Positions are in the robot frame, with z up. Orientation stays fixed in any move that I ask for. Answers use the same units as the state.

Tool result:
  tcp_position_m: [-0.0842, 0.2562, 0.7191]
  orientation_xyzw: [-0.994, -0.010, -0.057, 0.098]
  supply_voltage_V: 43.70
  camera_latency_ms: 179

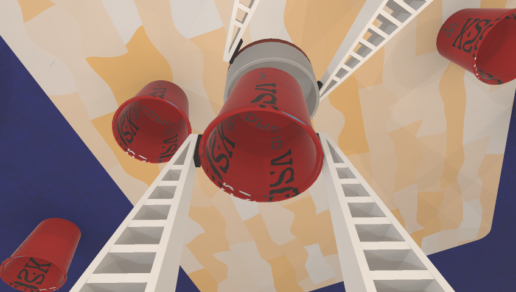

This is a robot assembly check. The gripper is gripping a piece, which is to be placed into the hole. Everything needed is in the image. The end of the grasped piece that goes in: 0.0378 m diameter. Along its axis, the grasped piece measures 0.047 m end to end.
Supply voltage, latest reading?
43.70 V
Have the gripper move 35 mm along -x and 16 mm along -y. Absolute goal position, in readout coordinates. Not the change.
[-0.1192, 0.2402, 0.7191]
